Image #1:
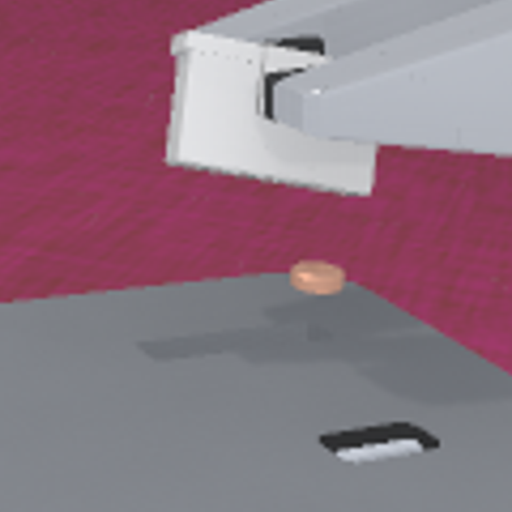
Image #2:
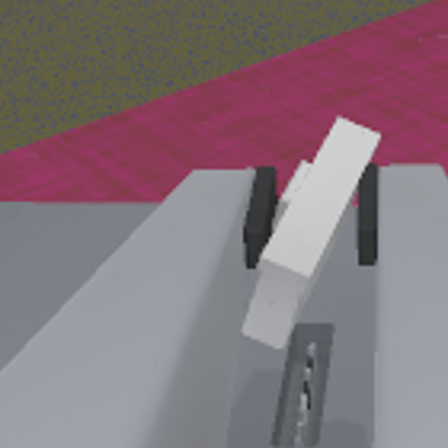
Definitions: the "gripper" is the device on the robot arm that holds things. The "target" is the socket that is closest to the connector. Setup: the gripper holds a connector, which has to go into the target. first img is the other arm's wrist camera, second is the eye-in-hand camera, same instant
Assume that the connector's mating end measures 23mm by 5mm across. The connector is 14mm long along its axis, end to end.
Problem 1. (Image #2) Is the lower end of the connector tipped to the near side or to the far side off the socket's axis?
far side

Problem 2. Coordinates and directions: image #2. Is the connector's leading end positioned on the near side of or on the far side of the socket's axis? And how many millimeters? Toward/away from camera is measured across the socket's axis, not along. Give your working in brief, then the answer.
Image #2: lower end at (297, 271), socket at (304, 380)
Image #1: lower end at (268, 179), socket at (237, 340)
Let g be the gap along the axis, d the offset away from image #2's camera, and s the offset to the right in image #2
s ≈ -0.1 mm
In image #2 it looks 12.6 mm out along the axis: 0.76 g + 0.65 d = 12.6
In image #1 it looks 18.0 mm out along the axis: 0.93 g - 0.23 d + 0.27 s = 18.0
Solving: g = 18.8 mm, d = -2.5 mm
Answer: 2.5 mm to the near side

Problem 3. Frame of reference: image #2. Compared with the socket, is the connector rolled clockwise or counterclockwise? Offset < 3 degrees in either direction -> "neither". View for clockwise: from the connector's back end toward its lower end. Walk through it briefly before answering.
Across its lower end, its midline runs from (277, 263) to (317, 280)
Matched to the socket, that would run from (276, 267) to (318, 276)
So it's rolled about 13° clockwise
Answer: clockwise

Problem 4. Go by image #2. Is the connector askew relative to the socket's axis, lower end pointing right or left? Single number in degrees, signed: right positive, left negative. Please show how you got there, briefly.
Lower end at (297, 271)
10 mm back along its center line: (316, 216)
If it were straight, that would be at (293, 199)
The difference has a component of 22.1 px right
At about 8.93 px/mm, that's 22.1 / 8.93 = 2.5 mm
Its back end leans asin(2.5 / 10) = 14° that way, so its lower end points left
Answer: -14

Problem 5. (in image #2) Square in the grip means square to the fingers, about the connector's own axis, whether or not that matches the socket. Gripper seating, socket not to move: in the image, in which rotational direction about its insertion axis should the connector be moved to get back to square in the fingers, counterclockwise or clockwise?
Counterclockwise

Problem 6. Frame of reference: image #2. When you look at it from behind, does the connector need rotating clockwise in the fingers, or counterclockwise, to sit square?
counterclockwise

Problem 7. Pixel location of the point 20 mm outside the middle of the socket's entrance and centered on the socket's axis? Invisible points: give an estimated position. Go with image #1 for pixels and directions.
(251, 169)

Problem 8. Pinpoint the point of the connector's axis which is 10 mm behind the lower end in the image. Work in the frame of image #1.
(280, 90)

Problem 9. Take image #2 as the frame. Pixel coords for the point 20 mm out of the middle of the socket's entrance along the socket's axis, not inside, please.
(297, 250)

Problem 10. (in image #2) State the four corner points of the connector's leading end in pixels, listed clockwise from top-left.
(311, 201), (348, 216), (281, 352), (239, 334)

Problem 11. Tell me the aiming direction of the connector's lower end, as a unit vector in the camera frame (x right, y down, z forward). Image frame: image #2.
[-0.32, 0.71, 0.63]

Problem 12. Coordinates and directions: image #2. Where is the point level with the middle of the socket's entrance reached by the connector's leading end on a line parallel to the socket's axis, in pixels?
(304, 393)

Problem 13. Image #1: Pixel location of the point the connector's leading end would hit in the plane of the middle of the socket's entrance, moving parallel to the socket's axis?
(254, 337)
